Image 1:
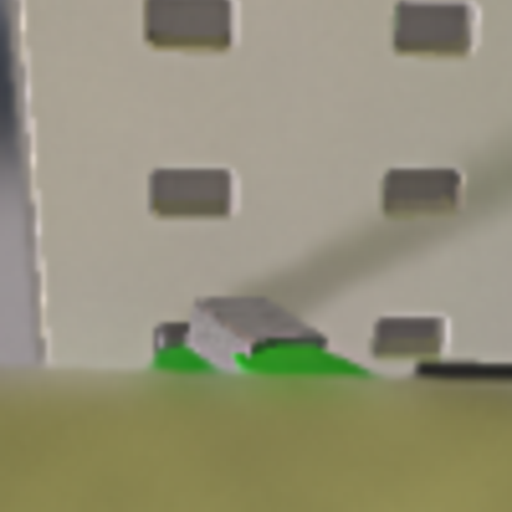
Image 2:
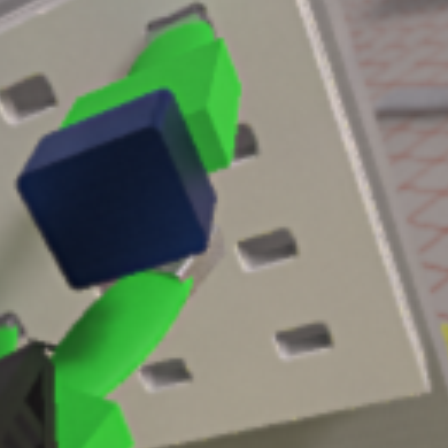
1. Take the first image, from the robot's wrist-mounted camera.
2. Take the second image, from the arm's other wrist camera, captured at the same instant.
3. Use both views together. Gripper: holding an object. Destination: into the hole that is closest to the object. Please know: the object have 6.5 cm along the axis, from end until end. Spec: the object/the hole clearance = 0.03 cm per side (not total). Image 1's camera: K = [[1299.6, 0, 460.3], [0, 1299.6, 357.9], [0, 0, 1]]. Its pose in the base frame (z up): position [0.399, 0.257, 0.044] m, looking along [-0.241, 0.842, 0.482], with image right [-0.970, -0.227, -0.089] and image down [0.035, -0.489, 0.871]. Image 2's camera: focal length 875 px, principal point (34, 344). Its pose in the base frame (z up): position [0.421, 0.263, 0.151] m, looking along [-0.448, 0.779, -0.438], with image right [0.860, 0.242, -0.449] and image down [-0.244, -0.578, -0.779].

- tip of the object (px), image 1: (225, 320)
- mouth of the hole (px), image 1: (193, 194)
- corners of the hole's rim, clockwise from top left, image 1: (152, 170), (233, 170), (233, 216), (153, 217)
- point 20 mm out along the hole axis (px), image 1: (204, 271)
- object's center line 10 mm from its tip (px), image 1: (284, 361)
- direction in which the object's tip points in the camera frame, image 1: [-0.65, -0.39, 0.66]
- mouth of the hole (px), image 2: (225, 148)
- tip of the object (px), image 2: (197, 235)
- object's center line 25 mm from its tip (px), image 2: (91, 361)
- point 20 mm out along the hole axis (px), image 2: (215, 206)
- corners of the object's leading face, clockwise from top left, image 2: (168, 218), (219, 224), (226, 253), (176, 246)
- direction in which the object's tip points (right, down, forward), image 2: [0.59, -0.66, 0.47]
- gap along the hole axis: 29.0 mm
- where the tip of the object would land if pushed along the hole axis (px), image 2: (214, 147)
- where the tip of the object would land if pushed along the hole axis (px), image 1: (206, 200)
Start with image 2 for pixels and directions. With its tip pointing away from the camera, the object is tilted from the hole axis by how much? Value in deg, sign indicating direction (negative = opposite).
-16
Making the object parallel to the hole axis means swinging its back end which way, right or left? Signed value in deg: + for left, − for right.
-22
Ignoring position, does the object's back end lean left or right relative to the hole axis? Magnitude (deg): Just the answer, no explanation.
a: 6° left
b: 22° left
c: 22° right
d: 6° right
b
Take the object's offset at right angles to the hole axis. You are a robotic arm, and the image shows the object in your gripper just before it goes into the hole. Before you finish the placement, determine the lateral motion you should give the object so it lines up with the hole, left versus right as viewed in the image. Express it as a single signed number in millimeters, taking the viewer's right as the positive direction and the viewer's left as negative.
+1.7 mm
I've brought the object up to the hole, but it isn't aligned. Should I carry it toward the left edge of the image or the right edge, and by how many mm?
The right edge, 1.7 mm
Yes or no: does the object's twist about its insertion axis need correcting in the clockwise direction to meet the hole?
No
